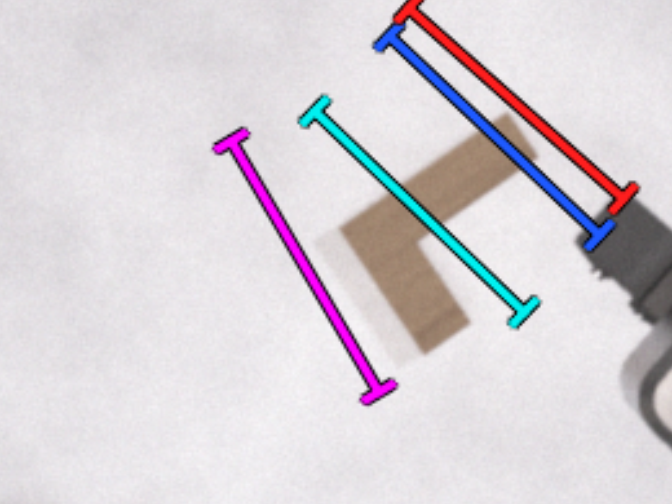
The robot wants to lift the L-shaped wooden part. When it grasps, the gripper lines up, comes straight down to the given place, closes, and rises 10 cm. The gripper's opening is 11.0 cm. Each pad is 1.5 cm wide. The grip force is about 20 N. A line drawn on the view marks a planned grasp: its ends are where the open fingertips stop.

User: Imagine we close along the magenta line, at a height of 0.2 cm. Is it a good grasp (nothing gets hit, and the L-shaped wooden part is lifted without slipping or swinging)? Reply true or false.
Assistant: false
